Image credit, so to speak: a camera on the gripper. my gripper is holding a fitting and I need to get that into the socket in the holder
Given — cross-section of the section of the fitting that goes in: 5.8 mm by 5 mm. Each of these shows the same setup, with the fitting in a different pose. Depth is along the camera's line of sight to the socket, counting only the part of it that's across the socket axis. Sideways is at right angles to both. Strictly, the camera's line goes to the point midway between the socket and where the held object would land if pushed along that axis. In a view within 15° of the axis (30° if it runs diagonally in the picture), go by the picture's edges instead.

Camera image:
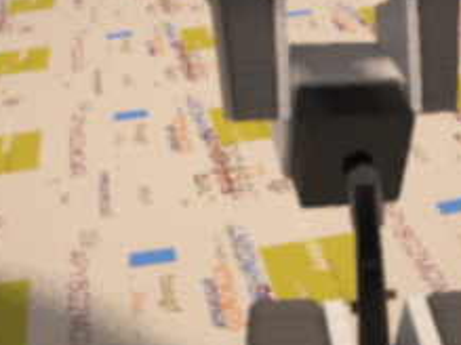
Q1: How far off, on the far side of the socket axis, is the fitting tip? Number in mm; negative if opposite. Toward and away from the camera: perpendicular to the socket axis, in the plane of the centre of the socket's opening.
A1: -4.9
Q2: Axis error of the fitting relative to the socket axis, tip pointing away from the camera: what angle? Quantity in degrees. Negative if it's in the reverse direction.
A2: 14
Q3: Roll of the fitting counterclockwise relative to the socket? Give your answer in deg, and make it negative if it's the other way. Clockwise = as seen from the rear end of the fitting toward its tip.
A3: 12

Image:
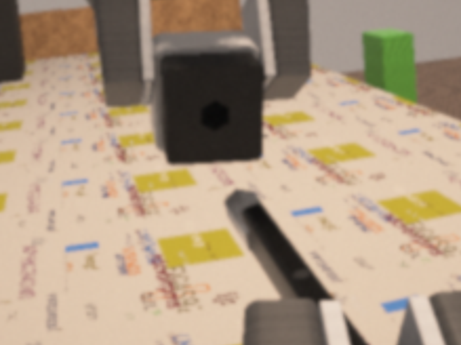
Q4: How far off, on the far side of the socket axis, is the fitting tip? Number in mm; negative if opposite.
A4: 4.6
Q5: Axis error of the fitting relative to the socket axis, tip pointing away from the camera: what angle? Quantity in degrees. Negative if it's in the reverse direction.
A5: -3
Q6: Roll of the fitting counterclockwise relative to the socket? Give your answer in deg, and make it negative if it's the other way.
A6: 14
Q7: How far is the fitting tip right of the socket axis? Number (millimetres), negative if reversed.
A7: -2.1

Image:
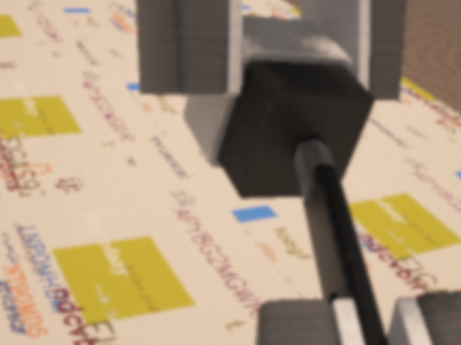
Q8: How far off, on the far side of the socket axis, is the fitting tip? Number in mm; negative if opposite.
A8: 0.0
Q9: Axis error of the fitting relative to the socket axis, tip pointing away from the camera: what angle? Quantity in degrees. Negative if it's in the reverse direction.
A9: 15
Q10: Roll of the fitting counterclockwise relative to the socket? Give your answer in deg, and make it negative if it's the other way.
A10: 2
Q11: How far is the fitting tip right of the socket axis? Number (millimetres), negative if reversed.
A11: 0.0

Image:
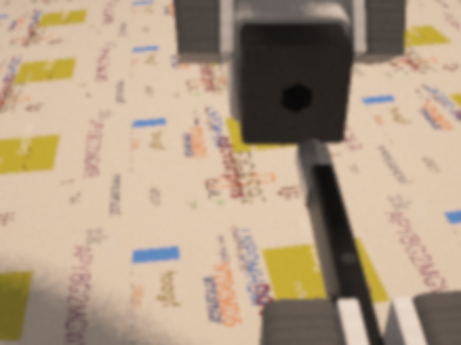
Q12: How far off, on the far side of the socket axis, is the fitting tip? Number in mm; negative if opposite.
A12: 0.0
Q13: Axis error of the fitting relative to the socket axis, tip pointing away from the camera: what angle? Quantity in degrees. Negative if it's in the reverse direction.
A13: 0
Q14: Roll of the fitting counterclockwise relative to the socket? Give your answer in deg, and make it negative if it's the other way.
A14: 0
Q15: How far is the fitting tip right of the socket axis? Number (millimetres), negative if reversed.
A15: 0.0

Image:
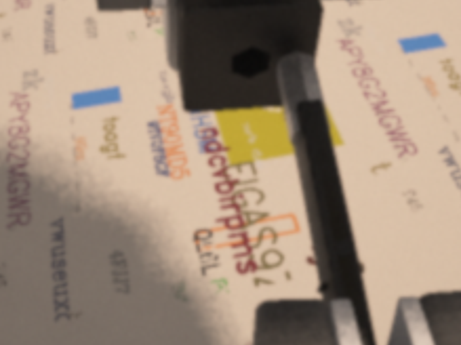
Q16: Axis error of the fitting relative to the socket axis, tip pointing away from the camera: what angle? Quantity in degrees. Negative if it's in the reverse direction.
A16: -8
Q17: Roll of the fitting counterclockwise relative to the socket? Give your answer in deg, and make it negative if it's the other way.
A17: 0
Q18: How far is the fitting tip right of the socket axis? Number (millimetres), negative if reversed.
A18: 5.9

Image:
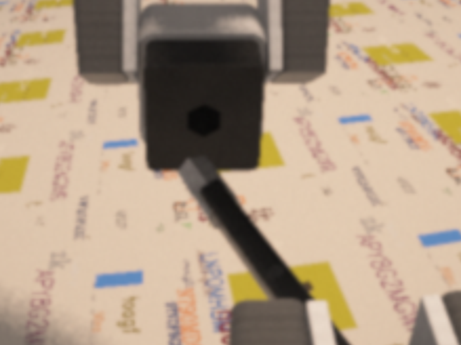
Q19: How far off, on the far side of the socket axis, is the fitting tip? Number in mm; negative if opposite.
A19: 3.0
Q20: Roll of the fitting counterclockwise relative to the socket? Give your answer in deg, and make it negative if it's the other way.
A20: 22
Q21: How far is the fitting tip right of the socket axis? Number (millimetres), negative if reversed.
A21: -1.9

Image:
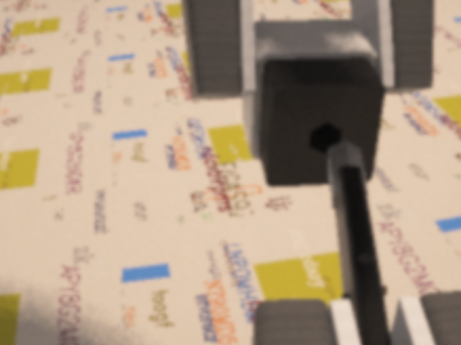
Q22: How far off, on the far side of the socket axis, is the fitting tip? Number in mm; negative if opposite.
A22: -1.4
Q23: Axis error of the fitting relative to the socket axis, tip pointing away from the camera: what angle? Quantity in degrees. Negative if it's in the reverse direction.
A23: 4
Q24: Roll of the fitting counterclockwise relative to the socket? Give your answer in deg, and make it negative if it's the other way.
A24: 0
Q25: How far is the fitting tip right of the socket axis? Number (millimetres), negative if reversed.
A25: 1.7
